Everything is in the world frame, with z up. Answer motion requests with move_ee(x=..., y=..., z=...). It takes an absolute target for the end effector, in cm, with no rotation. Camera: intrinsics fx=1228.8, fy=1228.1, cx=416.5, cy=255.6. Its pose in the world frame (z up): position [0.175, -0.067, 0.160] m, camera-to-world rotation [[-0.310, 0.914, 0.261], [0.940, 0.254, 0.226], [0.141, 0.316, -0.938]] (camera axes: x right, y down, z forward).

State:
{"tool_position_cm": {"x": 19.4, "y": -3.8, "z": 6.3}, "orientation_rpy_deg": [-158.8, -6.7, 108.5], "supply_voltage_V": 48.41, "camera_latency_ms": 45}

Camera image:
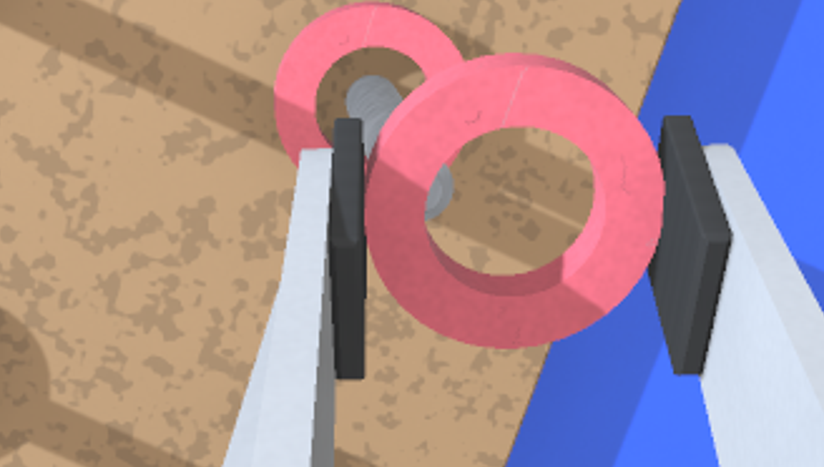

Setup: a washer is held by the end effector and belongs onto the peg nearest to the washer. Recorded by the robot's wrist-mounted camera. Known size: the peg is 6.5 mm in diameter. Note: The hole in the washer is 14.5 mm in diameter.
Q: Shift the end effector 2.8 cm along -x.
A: move_ee(x=16.6, y=-3.8, z=6.3)
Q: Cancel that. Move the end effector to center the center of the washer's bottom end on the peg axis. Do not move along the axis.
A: move_ee(x=19.8, y=-4.3, z=6.3)
